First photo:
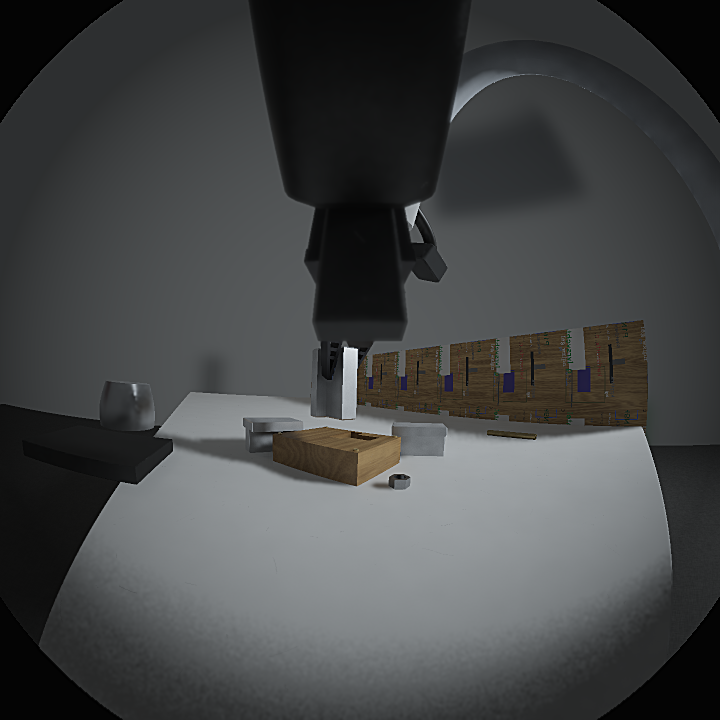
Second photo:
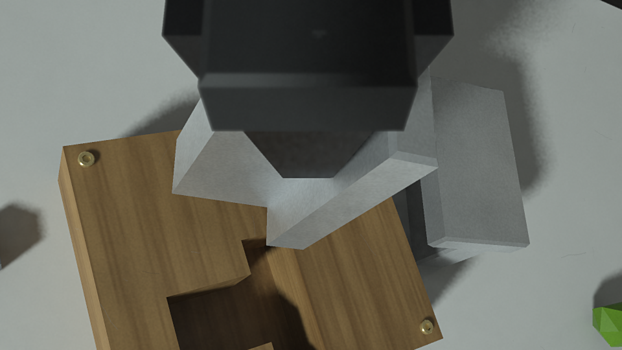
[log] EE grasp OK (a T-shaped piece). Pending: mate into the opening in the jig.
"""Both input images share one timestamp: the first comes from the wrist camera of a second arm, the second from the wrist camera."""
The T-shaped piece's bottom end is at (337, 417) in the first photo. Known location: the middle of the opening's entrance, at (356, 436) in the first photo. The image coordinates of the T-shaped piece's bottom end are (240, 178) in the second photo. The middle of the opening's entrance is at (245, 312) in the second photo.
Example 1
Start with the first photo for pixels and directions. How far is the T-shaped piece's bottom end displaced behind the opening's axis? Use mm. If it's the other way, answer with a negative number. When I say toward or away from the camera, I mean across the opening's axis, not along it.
-28.4
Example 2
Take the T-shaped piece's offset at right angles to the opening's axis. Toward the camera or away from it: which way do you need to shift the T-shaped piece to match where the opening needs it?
Away
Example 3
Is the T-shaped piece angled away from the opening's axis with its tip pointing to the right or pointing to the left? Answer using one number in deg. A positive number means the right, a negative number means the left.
+1
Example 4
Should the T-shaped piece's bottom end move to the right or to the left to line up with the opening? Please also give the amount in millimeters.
20.8 mm right
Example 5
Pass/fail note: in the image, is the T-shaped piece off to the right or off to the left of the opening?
Off to the left
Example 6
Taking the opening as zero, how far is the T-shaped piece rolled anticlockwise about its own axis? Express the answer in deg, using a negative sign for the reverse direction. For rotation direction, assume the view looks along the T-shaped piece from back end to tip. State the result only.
-20
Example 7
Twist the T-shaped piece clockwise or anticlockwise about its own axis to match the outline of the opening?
anticlockwise
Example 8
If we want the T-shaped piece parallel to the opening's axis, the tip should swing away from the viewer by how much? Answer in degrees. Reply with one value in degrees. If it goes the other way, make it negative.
+1
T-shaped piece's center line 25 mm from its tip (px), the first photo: (337, 392)
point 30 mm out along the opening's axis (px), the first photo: (357, 409)
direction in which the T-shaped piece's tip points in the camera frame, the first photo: [-0.03, 0.99, -0.11]
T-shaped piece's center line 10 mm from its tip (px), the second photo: (251, 165)
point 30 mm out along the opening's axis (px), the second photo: (280, 294)
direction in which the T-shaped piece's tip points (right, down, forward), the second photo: [-0.41, 0.35, 0.84]
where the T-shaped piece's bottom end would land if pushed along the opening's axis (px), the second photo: (218, 203)
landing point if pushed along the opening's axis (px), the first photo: (336, 441)
